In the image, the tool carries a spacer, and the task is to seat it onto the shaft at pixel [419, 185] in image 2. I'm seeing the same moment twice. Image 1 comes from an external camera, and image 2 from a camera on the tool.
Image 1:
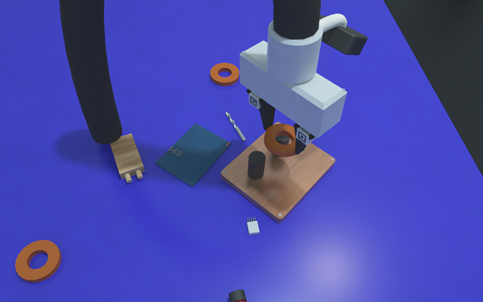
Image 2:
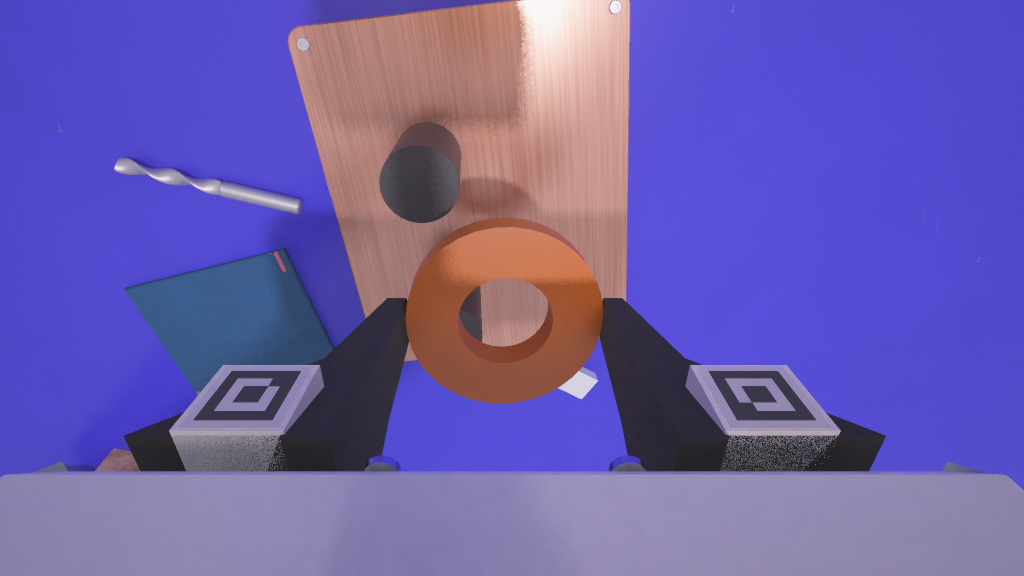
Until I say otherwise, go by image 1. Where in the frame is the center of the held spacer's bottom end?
[282, 142]
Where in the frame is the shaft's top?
[281, 135]
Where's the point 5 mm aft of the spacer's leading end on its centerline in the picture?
[283, 139]
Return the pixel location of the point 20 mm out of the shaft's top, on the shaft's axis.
[283, 126]
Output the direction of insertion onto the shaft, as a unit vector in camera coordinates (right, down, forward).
[-0.03, 0.61, 0.79]
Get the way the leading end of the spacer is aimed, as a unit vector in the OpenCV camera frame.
[-0.10, 0.65, 0.75]
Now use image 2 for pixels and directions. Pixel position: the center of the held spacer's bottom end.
[503, 307]
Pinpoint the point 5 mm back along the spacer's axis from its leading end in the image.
[504, 315]
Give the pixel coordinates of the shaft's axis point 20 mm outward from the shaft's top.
[413, 207]
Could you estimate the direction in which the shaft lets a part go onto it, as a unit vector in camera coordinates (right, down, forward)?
[-0.06, -0.47, 0.88]
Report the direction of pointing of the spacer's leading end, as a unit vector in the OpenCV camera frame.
[-0.07, -0.39, 0.92]
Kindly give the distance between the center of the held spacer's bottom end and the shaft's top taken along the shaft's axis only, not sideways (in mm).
28.2
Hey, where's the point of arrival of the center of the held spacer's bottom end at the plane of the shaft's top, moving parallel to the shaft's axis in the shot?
[498, 263]
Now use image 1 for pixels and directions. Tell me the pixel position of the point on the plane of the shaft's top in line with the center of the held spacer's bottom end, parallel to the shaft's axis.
[280, 154]
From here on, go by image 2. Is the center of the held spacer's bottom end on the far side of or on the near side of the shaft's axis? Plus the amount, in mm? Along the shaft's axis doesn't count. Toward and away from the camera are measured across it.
24.9 mm to the far side
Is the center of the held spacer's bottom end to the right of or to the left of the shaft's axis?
right
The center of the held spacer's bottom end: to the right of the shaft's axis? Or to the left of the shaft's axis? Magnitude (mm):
25.8 mm right
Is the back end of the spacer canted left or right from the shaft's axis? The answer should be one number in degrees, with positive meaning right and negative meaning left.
0
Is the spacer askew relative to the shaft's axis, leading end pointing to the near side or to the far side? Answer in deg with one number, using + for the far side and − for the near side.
5
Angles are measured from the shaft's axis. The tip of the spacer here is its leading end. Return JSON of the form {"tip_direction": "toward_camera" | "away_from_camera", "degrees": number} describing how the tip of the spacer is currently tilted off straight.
{"tip_direction": "away_from_camera", "degrees": 5}
